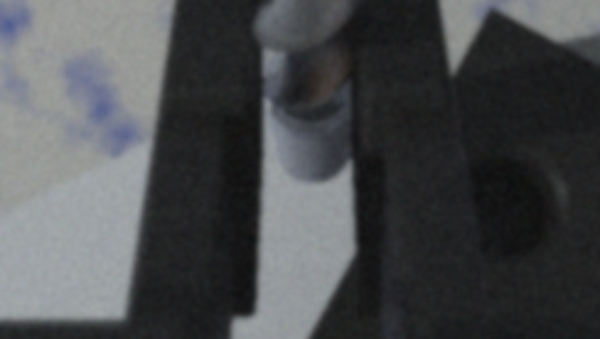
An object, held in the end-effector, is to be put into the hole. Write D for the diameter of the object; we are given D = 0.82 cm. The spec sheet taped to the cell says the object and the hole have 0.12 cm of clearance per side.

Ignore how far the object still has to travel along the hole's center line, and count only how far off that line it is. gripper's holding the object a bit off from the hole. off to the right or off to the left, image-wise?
to the left
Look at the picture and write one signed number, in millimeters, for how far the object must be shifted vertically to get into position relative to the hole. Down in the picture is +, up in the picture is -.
+6 mm
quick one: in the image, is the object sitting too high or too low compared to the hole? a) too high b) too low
a
